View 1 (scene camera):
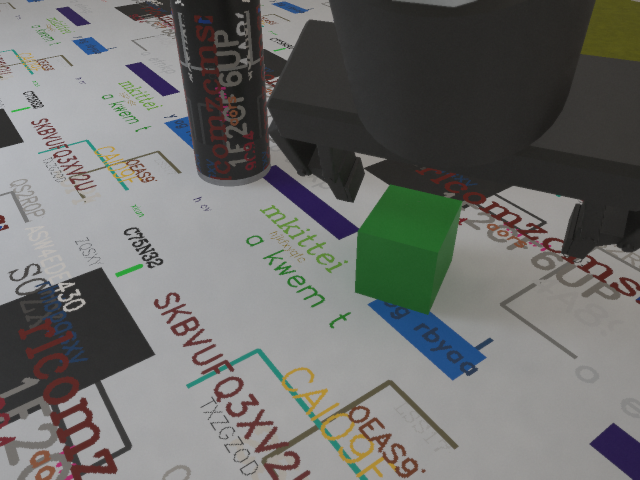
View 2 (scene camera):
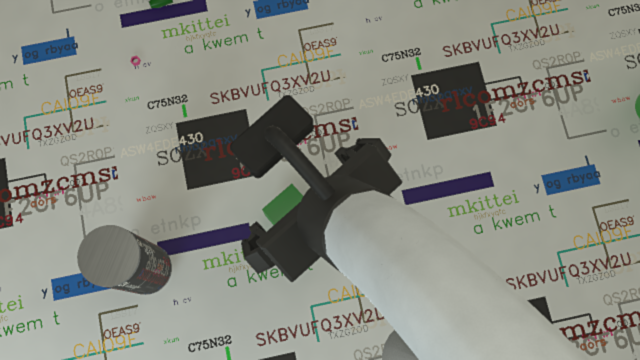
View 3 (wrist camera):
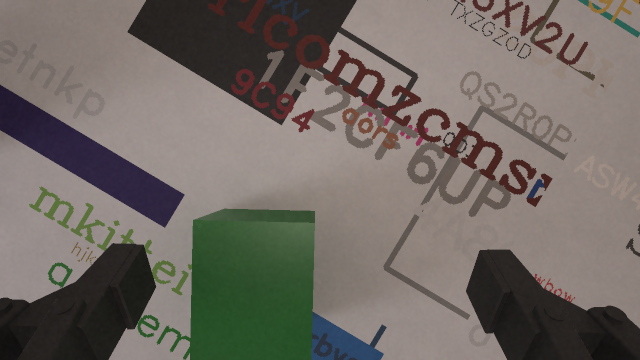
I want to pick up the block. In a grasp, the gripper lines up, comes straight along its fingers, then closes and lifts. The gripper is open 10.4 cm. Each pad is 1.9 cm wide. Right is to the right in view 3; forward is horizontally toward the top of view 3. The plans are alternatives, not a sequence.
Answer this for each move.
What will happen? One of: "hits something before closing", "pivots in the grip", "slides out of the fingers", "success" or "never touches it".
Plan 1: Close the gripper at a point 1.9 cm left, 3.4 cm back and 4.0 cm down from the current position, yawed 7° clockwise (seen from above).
hits something before closing
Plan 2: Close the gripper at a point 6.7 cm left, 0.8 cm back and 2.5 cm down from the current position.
hits something before closing
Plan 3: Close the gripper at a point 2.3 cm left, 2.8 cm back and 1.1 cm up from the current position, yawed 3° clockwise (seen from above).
never touches it
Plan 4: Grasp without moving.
success
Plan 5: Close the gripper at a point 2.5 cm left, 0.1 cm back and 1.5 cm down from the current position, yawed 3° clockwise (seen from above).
success
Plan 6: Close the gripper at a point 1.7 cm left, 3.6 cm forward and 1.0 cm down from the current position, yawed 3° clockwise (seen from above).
never touches it
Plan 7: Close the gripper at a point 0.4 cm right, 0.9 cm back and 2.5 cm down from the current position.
success
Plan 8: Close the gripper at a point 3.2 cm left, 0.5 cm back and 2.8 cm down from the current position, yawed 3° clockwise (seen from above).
success
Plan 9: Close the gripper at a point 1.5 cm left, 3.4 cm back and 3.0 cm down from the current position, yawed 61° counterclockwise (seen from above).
slides out of the fingers
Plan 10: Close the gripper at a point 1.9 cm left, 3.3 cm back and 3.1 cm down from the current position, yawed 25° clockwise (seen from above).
slides out of the fingers
